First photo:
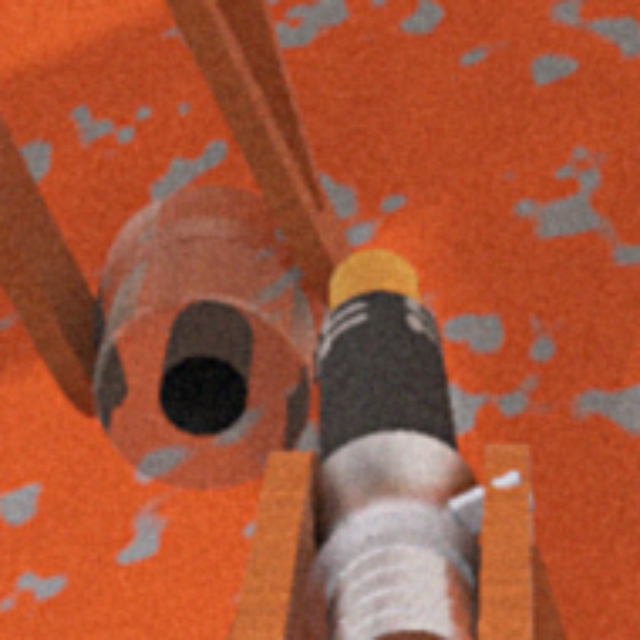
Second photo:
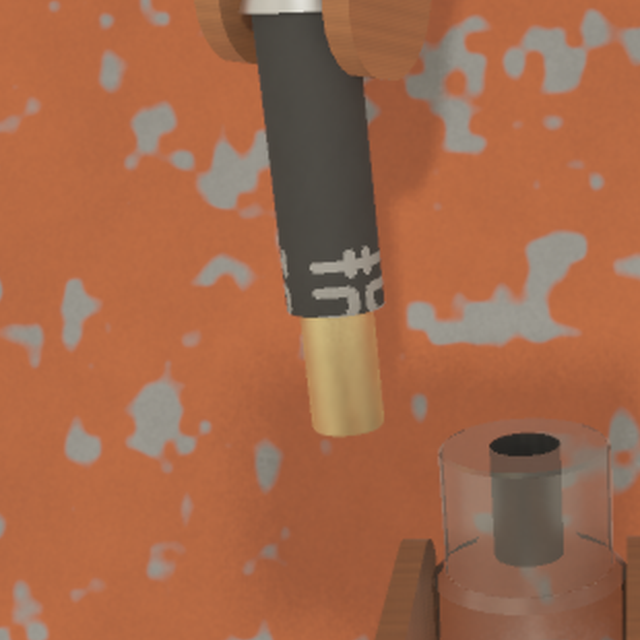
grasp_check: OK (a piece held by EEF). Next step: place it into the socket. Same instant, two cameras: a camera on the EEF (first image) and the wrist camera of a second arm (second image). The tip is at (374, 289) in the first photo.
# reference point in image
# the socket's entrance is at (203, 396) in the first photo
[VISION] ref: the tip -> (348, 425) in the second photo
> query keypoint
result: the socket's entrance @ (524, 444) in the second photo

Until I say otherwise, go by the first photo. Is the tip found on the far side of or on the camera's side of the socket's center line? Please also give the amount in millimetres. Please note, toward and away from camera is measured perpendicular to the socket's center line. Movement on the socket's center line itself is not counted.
Camera's side, 11.6 mm
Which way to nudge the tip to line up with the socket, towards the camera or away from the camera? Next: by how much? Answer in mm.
Away, 11.6 mm
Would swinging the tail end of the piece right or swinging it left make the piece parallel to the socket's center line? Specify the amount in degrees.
Left, 1°
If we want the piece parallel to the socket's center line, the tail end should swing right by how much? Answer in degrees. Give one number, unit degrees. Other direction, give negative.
-1
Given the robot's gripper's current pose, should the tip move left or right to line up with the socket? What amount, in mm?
Left, 13.1 mm
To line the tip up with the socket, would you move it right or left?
Left
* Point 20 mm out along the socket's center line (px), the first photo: (187, 506)
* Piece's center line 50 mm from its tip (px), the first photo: (401, 594)
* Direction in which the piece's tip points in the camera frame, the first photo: [-0.12, -0.36, 0.92]
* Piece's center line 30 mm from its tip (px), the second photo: (315, 117)
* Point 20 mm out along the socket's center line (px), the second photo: (516, 251)
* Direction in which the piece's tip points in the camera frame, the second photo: [0.04, 0.94, 0.35]
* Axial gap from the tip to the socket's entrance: 3.4 mm
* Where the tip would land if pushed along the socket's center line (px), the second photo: (351, 458)
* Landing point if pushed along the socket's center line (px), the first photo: (374, 273)
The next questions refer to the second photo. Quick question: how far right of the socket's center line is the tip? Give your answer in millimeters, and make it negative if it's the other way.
-17.5
